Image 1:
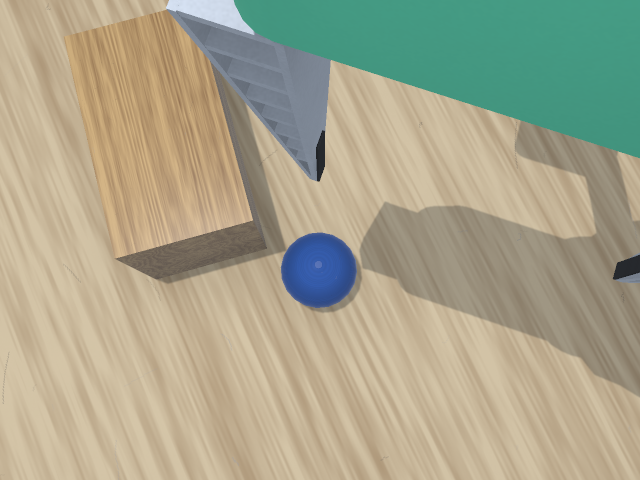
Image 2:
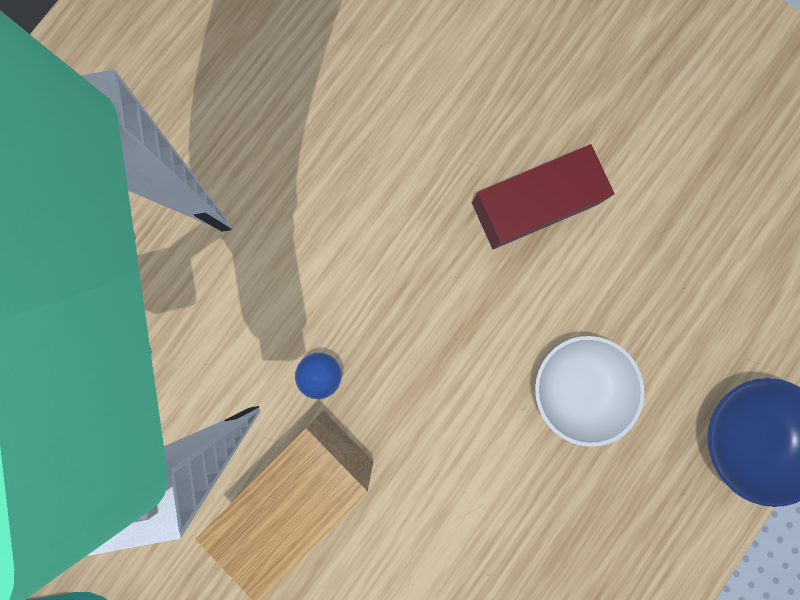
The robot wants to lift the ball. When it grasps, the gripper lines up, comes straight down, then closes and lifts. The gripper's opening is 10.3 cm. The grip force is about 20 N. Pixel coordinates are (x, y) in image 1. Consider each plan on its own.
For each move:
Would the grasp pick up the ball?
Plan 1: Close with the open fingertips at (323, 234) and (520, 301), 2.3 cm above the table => No
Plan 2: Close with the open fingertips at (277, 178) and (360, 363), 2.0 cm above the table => Yes
